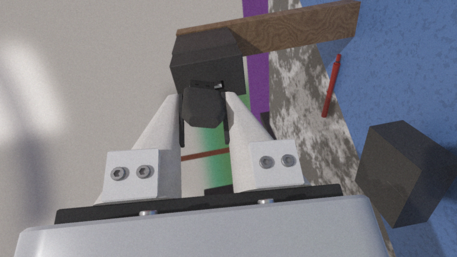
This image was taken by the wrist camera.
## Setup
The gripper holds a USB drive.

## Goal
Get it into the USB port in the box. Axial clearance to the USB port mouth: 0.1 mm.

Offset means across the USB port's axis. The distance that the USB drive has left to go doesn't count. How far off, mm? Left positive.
6 mm

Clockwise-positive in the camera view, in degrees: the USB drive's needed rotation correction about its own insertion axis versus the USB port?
-18.9°

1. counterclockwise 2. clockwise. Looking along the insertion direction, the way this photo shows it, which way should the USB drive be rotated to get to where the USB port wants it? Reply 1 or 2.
1

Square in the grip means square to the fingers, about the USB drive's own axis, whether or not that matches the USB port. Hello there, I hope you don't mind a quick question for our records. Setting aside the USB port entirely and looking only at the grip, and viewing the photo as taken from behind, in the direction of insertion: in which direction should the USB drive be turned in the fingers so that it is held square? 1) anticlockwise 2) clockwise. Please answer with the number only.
1

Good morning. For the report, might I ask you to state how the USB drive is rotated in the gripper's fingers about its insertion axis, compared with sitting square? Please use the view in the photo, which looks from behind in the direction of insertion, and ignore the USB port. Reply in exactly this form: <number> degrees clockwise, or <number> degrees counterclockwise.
10.2 degrees clockwise

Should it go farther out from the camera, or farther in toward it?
Farther out from the camera, 2 mm.

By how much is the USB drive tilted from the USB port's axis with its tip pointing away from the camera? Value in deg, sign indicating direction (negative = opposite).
0.0

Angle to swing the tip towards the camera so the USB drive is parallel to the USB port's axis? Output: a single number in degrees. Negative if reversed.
0.0

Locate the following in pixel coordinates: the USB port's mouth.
(212, 86)

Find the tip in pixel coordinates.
(201, 84)

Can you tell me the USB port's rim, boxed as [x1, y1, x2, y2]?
[200, 80, 224, 93]

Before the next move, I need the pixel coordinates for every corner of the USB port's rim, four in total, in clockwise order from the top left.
(200, 84), (223, 80), (224, 88), (201, 93)

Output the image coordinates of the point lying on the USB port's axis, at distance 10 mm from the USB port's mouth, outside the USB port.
(213, 95)

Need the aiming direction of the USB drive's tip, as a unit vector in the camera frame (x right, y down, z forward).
[-0.12, -0.57, 0.81]

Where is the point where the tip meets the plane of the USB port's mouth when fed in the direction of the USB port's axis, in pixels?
(201, 84)
